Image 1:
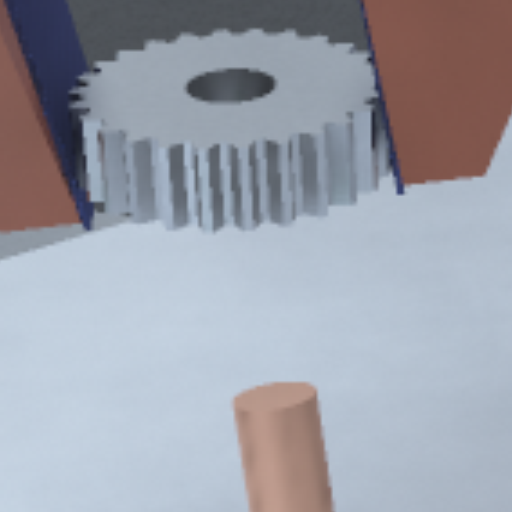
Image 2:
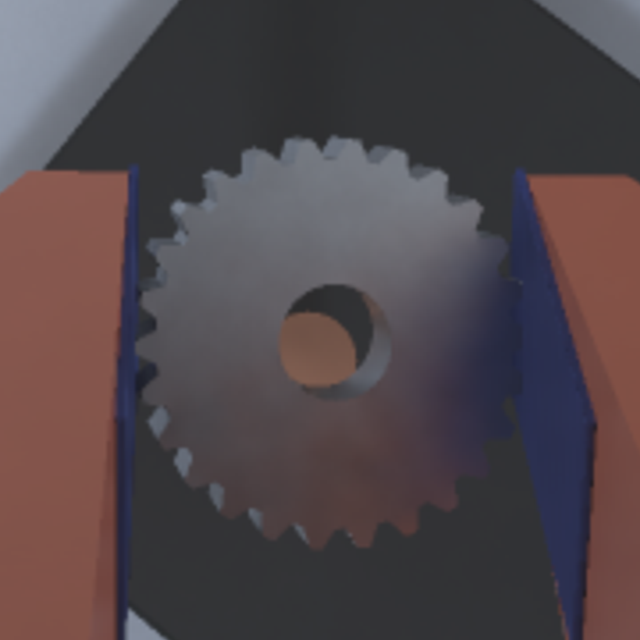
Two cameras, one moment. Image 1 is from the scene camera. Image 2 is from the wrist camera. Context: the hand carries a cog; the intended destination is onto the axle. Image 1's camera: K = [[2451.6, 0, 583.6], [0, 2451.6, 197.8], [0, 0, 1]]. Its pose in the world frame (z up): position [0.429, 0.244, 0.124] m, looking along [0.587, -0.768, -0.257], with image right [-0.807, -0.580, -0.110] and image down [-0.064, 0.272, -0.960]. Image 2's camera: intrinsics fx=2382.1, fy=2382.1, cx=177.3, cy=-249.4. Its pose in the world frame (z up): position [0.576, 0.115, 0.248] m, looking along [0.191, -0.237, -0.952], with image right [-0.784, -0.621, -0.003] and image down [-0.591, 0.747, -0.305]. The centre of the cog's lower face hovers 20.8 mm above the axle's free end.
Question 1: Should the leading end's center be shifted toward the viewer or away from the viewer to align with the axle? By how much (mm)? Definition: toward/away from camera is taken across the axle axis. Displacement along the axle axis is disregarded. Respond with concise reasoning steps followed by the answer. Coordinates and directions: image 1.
Leading end at (236, 165), axle at (274, 396)
Gap along the axis ≈ 20.8 mm
Pushed straight on, it lands at (271, 393)
Its miss has a component of 3.1 px away from the viewer
Scale that way ≈ 3.61 px/mm
Offset = 3.1 / 3.61 = 0.9 mm
Final answer: 0.9 mm toward

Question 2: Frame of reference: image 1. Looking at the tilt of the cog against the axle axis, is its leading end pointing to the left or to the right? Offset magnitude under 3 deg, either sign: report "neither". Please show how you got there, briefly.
Leading end at (236, 165)
10 mm back along its center line: (228, 56)
If it were straight, that would be at (219, 51)
The difference has a component of 8.8 px to the right
At about 11.98 px/mm, that's 8.8 / 11.98 = 0.7 mm
Its upper end leans asin(0.7 / 10) = 4° that way, so its leading end points to the left
Final answer: left

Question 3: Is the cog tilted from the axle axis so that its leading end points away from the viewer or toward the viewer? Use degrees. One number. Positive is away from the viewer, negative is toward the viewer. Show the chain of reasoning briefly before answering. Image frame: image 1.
If it were straight, the cog would be seen about 77° from end-on
It's seen about 66° from end-on
Its upper end leans 77 - 66 = 11° toward the viewer, so its leading end points away from the viewer
Final answer: 11

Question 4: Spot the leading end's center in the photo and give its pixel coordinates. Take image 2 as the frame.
(319, 330)

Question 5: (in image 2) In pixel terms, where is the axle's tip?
(309, 360)

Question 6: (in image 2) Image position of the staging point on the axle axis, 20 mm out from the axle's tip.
(323, 343)

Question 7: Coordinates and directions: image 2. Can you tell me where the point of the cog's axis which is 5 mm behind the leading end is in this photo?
(330, 338)

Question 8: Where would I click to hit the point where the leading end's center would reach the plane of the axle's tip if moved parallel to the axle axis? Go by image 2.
(304, 349)
